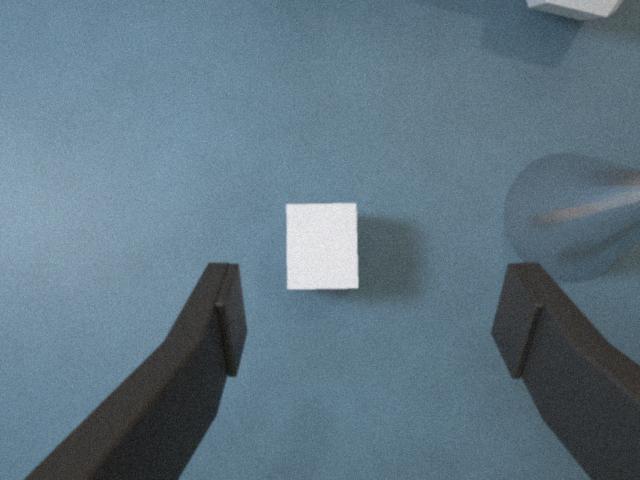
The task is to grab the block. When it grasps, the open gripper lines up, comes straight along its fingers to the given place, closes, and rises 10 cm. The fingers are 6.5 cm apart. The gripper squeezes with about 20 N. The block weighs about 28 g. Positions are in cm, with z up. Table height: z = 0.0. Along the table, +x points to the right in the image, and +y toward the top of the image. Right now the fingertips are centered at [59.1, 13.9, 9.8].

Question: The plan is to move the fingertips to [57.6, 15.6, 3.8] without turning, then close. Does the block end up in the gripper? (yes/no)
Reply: no

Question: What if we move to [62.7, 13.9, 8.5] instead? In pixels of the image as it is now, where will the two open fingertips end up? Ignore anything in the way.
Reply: [378, 296] and [609, 297]

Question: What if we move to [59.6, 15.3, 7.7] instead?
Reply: [276, 250] and [488, 250]
